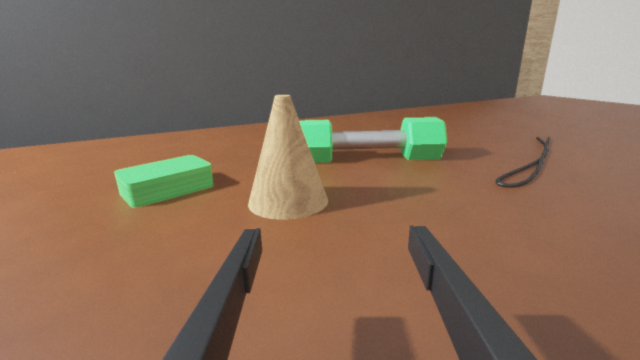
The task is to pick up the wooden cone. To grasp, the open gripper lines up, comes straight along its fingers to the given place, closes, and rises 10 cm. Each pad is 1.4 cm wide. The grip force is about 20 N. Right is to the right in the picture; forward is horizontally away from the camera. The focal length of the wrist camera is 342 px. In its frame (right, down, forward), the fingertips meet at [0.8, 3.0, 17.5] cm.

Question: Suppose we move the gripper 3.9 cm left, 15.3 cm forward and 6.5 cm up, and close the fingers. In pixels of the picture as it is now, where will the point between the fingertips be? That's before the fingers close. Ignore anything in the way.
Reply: [281, 83]

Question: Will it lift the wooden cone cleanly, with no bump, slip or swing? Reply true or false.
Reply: false
